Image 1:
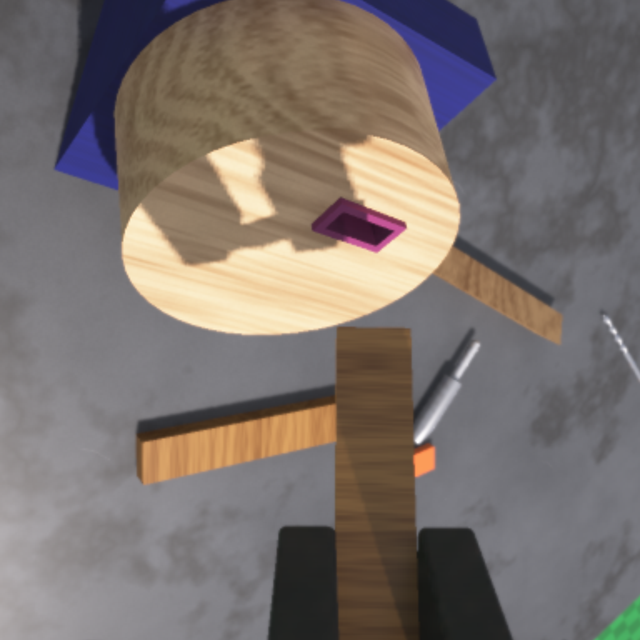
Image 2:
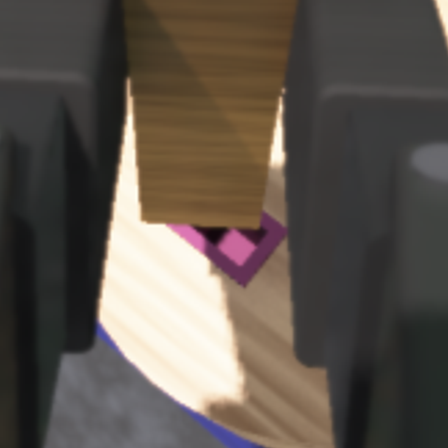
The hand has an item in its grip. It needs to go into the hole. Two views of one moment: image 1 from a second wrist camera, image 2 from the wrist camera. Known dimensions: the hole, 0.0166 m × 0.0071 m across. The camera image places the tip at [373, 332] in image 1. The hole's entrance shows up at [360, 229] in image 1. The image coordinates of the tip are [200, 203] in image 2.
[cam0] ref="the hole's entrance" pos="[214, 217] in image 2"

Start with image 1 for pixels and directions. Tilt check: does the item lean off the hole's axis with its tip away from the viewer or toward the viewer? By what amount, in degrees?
4° toward

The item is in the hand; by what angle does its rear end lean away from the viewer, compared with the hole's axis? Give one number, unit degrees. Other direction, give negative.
4

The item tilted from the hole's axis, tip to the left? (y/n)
No

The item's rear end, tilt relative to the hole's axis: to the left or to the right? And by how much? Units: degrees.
10° left

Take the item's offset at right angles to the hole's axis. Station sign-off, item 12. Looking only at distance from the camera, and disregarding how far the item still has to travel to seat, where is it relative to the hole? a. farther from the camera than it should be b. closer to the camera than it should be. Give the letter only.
b

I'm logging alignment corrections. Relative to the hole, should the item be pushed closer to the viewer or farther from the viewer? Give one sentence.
It should be pushed farther from the viewer.

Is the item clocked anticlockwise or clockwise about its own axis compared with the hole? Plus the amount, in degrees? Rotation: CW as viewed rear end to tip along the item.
38° anticlockwise

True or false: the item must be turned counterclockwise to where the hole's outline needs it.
False

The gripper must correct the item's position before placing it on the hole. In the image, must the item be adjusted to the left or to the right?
To the right
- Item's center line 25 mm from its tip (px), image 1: [374, 442]
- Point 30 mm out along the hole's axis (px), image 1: [383, 337]
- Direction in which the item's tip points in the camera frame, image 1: [0.01, -0.94, 0.35]
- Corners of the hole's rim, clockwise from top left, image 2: [188, 169], [268, 231], [240, 266], [160, 203]
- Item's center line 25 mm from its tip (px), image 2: [203, 135]
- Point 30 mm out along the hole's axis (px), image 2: [182, 168]
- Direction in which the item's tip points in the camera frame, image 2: [0.03, 0.43, 0.90]
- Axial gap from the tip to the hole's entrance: 31.4 mm
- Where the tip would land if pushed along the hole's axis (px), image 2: [231, 250]
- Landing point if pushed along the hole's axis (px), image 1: [349, 218]

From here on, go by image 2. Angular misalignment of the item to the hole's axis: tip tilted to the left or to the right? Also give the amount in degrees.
10° left

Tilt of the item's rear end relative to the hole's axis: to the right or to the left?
Right
